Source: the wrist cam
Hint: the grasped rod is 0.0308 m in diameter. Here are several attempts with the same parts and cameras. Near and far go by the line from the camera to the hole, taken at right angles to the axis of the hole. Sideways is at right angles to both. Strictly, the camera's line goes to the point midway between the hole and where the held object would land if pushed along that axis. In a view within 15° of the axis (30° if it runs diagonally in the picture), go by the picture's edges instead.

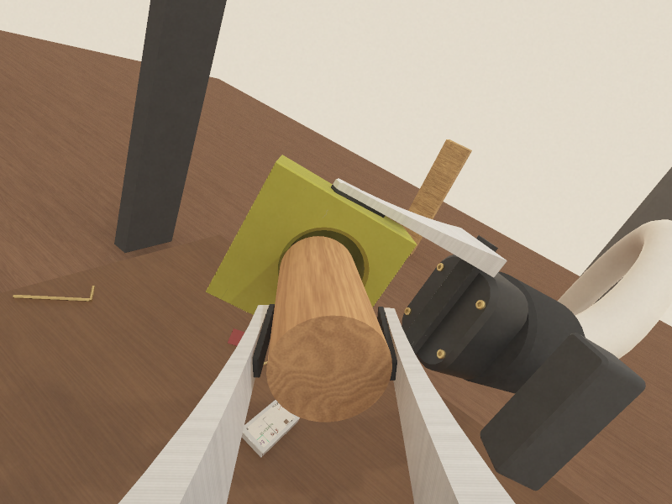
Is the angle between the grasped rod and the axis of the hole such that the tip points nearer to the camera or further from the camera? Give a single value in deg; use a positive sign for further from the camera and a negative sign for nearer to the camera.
1
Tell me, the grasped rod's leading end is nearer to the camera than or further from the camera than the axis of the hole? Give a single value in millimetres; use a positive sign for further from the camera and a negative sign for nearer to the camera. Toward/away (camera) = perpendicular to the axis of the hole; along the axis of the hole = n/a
0.1
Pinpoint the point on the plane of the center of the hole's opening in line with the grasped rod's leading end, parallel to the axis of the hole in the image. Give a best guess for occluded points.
x=317, y=271
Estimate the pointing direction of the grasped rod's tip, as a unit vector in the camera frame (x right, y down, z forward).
[-0.09, -0.31, 0.94]

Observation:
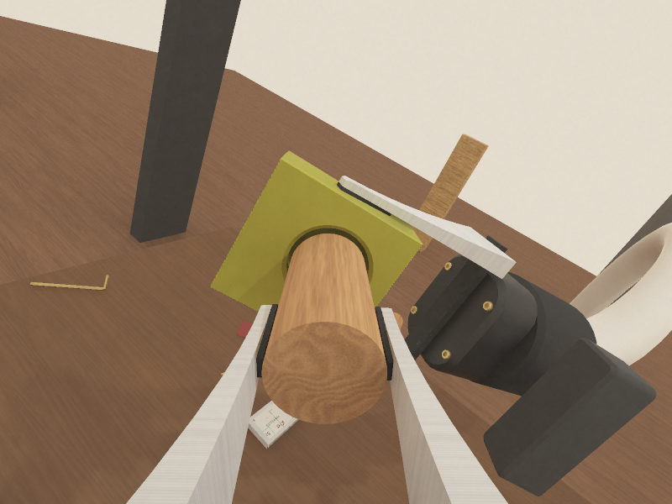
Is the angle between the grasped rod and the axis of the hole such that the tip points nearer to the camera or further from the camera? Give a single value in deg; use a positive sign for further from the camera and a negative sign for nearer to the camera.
0
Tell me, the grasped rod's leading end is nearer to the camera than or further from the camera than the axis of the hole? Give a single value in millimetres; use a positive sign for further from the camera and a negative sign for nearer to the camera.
0.0
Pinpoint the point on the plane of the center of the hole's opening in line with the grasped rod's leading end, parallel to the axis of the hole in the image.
x=327, y=268
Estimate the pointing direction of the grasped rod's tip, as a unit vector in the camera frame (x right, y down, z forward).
[-0.01, -0.35, 0.94]

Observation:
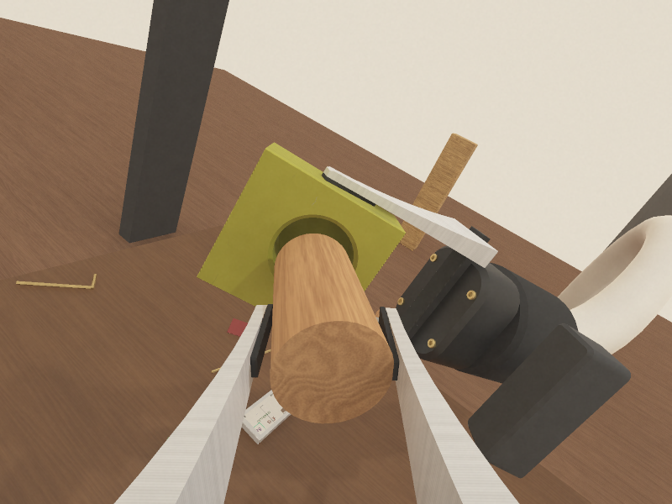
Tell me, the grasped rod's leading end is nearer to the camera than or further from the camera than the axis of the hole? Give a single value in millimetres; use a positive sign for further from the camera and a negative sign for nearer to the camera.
3.1
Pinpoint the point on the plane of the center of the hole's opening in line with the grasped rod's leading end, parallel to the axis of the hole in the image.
x=312, y=264
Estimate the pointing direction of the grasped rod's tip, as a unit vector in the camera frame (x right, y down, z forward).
[-0.14, -0.35, 0.93]

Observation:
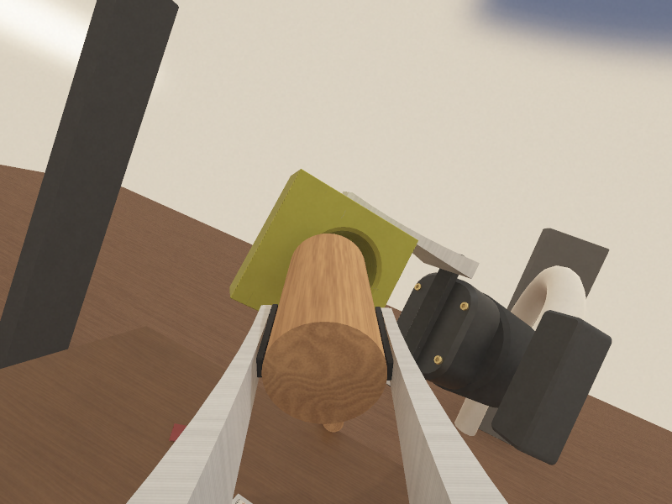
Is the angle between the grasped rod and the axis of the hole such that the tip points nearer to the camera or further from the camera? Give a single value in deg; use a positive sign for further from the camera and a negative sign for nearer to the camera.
8
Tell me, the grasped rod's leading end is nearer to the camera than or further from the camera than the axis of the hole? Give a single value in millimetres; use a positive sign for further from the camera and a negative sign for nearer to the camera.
-10.2
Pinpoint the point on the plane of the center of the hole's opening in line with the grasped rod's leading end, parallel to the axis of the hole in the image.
x=320, y=265
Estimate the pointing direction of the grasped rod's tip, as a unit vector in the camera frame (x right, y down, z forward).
[-0.01, -0.35, 0.94]

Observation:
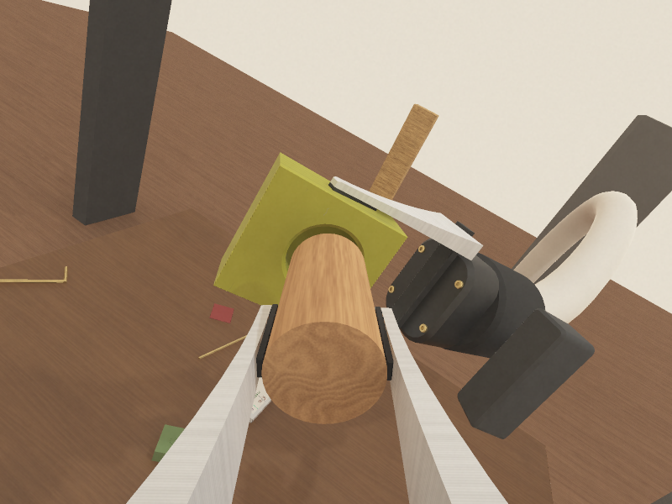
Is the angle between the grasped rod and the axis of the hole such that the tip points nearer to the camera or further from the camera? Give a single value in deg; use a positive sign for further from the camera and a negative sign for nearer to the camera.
6
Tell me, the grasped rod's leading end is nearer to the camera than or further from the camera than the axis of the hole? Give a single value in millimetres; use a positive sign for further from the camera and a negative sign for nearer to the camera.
-4.5
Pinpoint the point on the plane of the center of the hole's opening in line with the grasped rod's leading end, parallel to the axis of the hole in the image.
x=323, y=253
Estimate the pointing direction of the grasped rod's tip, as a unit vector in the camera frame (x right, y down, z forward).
[-0.01, -0.35, 0.94]

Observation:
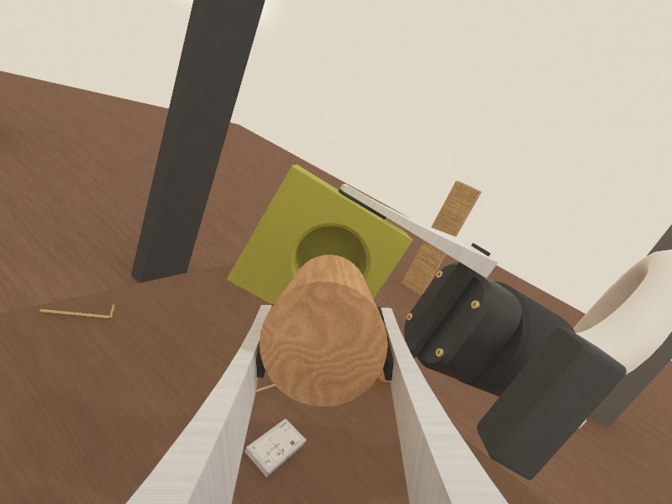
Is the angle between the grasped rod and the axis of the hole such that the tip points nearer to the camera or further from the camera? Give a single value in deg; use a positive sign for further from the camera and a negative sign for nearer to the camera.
9
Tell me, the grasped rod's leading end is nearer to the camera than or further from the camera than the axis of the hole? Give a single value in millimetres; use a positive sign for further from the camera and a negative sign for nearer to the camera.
6.5
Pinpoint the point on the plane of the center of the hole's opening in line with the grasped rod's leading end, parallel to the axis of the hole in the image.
x=329, y=275
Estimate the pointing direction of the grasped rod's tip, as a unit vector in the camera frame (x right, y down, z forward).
[0.00, -0.08, 1.00]

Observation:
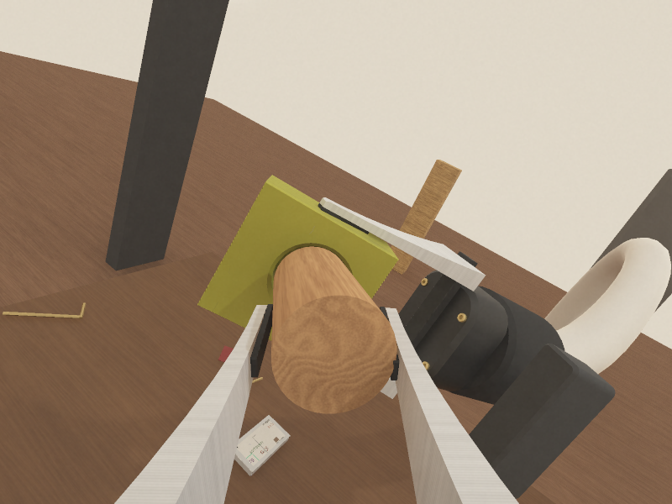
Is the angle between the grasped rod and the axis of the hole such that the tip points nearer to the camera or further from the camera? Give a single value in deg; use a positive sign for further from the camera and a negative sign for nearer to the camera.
6
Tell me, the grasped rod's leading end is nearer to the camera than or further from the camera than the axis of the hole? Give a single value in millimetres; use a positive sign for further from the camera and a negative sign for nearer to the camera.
-3.5
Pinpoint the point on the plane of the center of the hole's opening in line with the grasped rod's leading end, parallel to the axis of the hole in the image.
x=311, y=276
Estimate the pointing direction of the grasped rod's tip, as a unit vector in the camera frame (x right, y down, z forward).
[-0.16, -0.18, 0.97]

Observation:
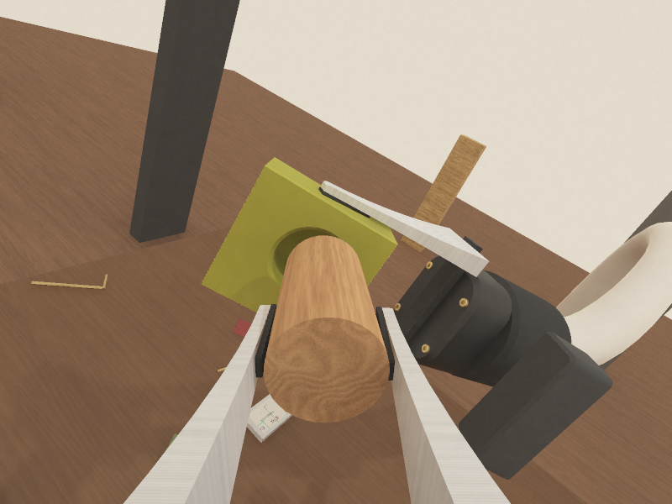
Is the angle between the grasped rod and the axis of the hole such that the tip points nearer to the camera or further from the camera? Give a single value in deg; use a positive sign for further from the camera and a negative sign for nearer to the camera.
2
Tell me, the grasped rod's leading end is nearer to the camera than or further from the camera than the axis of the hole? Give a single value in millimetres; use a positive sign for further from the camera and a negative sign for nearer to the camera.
-3.8
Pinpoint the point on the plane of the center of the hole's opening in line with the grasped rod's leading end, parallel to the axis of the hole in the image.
x=323, y=260
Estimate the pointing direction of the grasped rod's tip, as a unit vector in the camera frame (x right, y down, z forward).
[-0.04, -0.32, 0.94]
